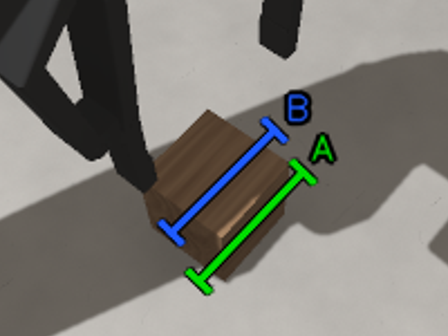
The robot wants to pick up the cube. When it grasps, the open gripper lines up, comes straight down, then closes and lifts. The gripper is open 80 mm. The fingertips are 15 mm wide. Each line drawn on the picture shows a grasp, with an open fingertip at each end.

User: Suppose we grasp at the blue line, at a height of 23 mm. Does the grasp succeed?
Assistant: Yes.
